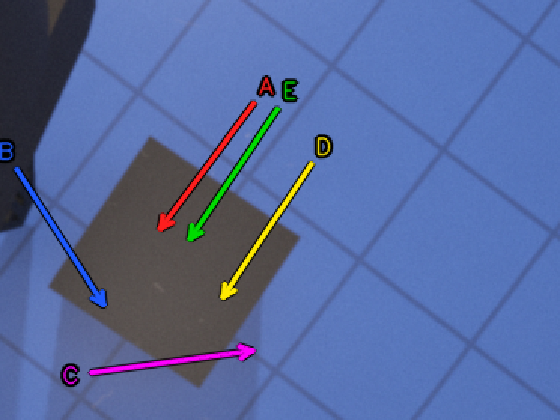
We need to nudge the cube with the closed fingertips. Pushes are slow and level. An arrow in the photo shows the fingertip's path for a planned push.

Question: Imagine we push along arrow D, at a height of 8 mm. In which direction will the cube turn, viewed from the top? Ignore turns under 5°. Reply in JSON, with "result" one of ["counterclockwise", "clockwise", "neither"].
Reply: {"result": "clockwise"}
